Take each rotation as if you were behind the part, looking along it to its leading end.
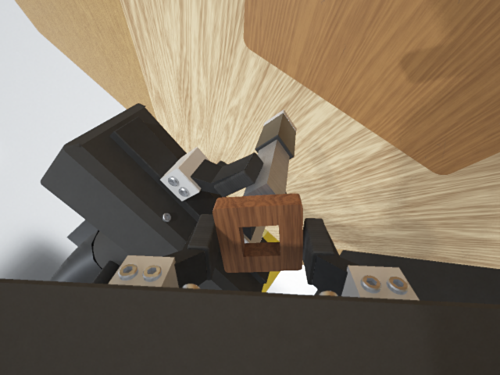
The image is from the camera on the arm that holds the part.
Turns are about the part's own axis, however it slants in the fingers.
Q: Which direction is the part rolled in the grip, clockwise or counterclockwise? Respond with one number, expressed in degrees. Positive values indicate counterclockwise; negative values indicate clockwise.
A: 6
